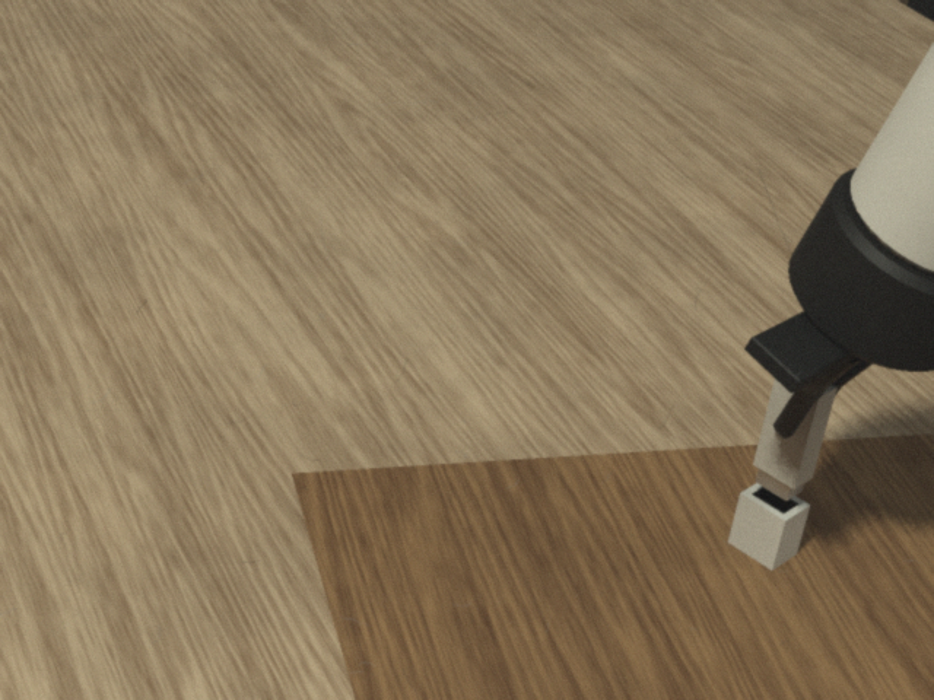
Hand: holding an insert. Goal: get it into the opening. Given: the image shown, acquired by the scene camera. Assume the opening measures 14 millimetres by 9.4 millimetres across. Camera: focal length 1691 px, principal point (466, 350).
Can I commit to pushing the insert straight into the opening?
Yes. It's lined up and straight, so guide it straight in.
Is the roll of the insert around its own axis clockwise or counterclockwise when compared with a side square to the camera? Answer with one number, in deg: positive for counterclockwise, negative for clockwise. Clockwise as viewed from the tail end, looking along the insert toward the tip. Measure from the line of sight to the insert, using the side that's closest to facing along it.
-28
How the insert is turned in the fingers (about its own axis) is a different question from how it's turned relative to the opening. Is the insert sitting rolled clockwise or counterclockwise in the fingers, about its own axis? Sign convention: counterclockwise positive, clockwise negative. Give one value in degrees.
0
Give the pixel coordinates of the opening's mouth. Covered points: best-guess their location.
(775, 499)
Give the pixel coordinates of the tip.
(778, 487)
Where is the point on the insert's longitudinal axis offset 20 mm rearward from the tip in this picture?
(791, 439)
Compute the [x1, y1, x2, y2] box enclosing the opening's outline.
[750, 484, 799, 514]
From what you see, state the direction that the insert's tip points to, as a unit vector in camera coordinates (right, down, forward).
[-0.11, 0.84, 0.53]
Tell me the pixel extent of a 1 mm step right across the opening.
3.0
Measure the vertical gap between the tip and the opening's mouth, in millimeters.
5.2 mm
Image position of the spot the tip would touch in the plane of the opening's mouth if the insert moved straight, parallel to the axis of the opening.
(775, 499)
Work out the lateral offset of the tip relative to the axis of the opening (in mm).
0.0 mm
